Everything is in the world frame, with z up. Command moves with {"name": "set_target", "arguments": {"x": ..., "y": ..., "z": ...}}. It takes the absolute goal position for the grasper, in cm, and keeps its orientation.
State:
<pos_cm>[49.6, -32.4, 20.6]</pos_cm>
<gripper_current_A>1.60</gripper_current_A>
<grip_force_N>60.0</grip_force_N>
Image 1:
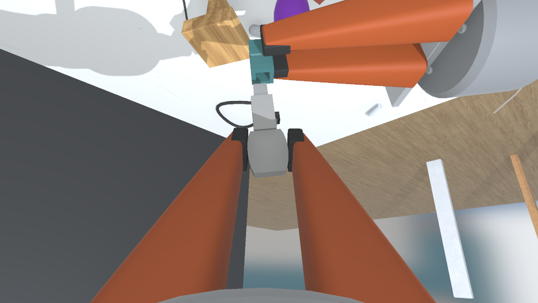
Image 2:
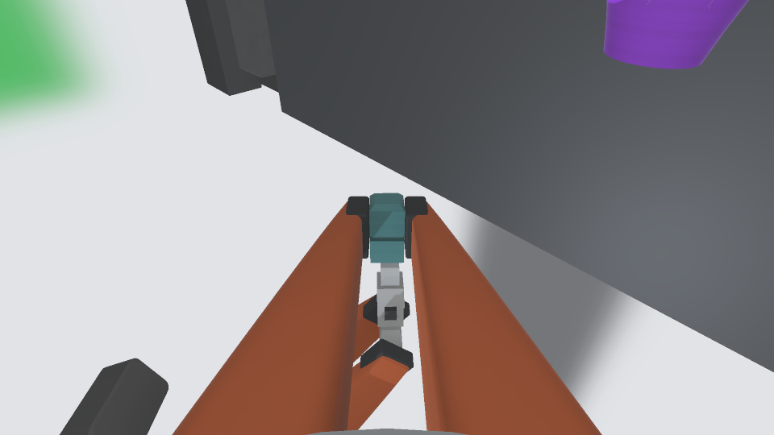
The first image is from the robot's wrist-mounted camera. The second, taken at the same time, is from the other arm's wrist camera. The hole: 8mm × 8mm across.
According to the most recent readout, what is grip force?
60.0 N
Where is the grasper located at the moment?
[49.6, -32.4, 20.6]
